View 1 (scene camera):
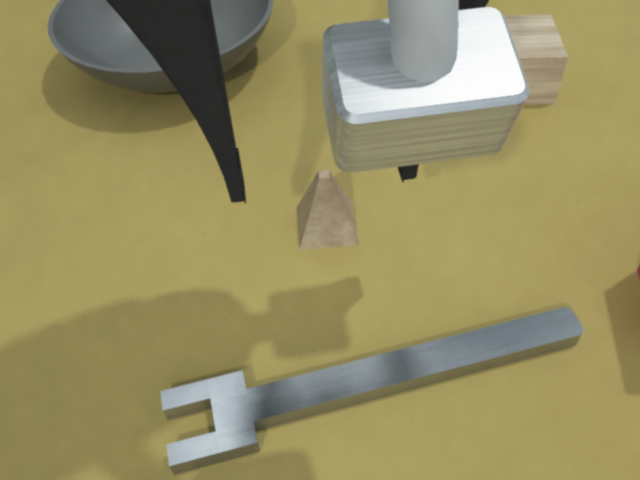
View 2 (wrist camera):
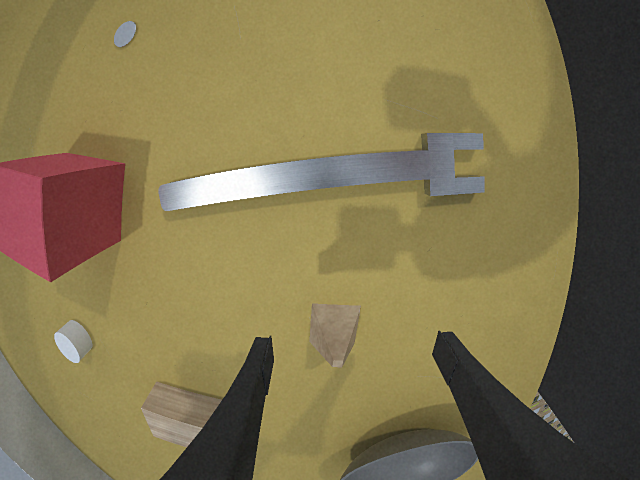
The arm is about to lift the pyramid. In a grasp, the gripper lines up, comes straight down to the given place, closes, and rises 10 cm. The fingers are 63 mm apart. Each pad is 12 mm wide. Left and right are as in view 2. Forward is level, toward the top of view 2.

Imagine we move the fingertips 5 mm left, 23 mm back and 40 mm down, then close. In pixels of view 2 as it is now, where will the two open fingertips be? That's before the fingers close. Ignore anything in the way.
(276, 332) and (392, 331)

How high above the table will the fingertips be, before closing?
22 mm

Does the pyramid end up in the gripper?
Yes
